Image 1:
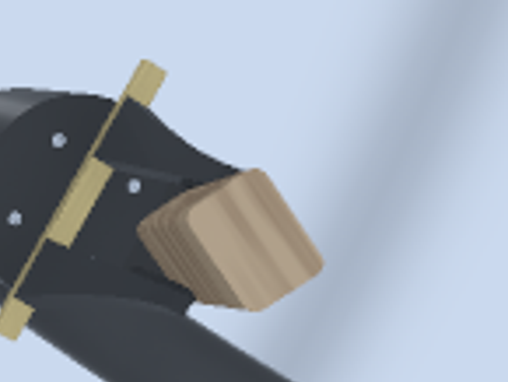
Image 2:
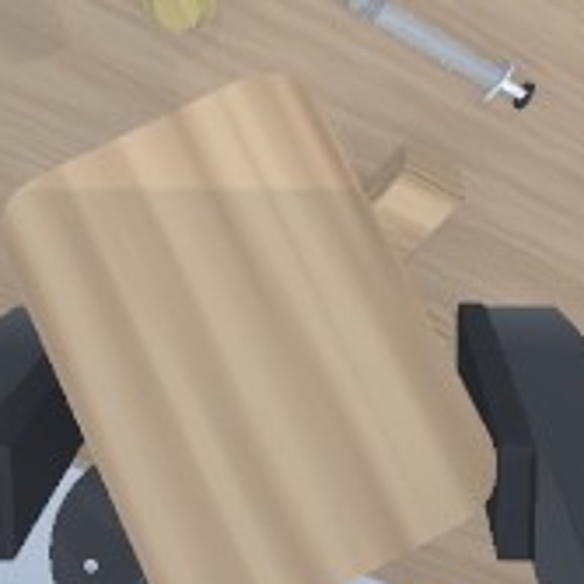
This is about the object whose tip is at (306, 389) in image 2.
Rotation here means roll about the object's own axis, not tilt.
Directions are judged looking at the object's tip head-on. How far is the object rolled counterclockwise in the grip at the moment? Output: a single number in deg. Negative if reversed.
-27
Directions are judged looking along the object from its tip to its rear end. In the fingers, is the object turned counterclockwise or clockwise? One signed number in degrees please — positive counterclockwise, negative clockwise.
-27
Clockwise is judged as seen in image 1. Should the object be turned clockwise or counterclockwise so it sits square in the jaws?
Counterclockwise
